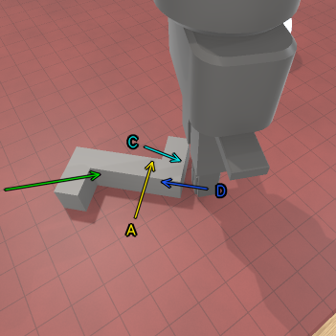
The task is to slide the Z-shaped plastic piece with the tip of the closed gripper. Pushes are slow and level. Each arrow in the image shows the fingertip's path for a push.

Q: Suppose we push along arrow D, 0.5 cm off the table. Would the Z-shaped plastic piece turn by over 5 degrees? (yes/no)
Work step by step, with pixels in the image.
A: The push goes from (207, 188) to (162, 182).
In the image, it goes mostly left.
The center of mass is at (128, 172). Projected to the push's height, it's at (129, 177).
The push's line passes through the center of mass.
Pushing left, through the center of mass, slides it with almost no turn.
Answer: no
